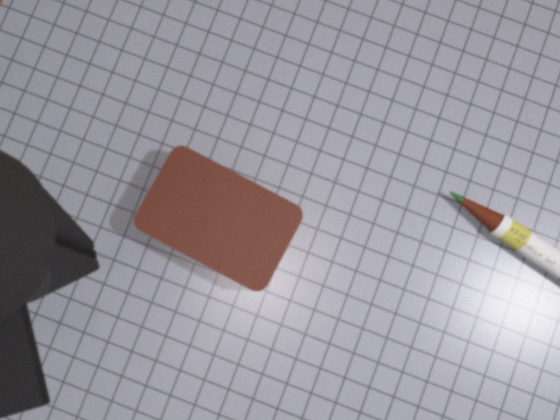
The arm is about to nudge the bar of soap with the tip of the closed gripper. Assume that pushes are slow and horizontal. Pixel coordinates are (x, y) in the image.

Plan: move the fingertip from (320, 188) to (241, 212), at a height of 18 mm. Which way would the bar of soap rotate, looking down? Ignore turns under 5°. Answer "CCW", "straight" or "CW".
CW
